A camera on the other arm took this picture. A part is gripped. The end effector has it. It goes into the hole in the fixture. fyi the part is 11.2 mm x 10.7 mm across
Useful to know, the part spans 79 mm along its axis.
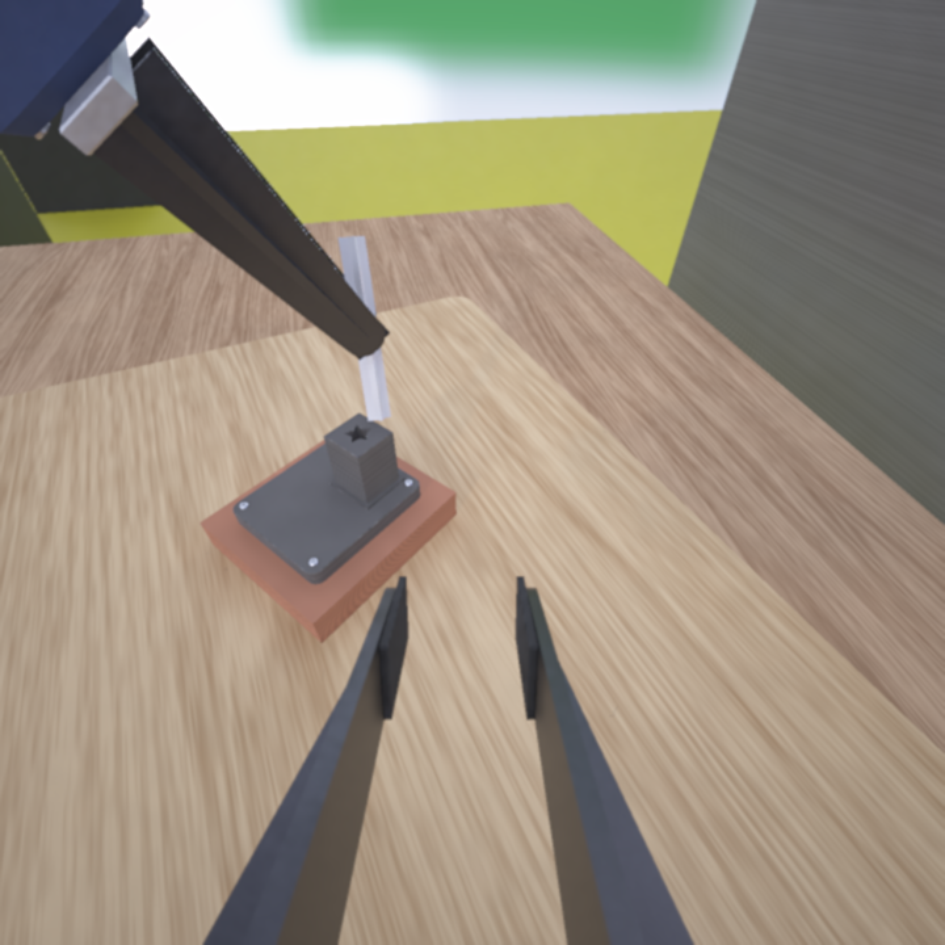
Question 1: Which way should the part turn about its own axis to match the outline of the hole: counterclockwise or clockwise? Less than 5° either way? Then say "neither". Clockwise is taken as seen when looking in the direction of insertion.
counterclockwise

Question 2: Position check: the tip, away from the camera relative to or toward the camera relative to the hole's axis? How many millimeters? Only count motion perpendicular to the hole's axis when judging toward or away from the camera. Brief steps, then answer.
Tip at (378,417), hole at (358,433)
Gap along the axis ≈ 2.7 mm
Pushed straight in, it lands at (379,422)
Its miss has a component of 8.2 px away from the camera
Scale that way ≈ 1.36 px/mm
Offset = 8.2 / 1.36 = 6.0 mm
=> 6.0 mm away

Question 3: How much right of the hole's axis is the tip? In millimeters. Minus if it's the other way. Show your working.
Tip at (378,417), hole at (358,433)
Gap along the axis ≈ 2.7 mm
Pushed straight in, it lands at (379,422)
Its miss has a component of 22.8 px right
Scale that way ≈ 2.13 px/mm
Offset = 22.8 / 2.13 = 10.7 mm
=> +10.7

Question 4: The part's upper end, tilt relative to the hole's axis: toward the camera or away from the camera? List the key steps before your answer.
If it were straight, the part would be seen about 51° from end-on
It's seen about 75° from end-on
Its upper end leans 75 - 51 = 24° away from the camera, so its tip points toward the camera
=> away

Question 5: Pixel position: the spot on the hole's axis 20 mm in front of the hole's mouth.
(351,399)

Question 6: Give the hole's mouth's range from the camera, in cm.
24.0 cm

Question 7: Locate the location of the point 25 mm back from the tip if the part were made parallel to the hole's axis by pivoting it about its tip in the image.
(371,374)
